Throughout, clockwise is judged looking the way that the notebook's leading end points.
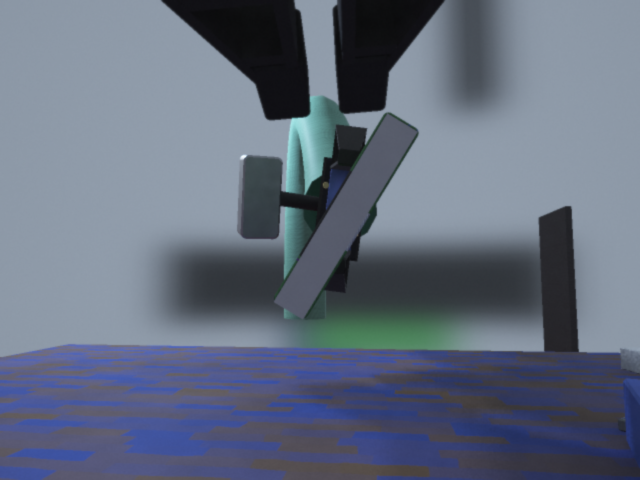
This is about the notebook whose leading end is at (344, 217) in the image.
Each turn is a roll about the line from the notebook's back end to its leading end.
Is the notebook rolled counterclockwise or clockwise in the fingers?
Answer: Counterclockwise
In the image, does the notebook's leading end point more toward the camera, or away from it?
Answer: Toward
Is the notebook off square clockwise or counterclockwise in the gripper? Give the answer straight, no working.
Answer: Counterclockwise
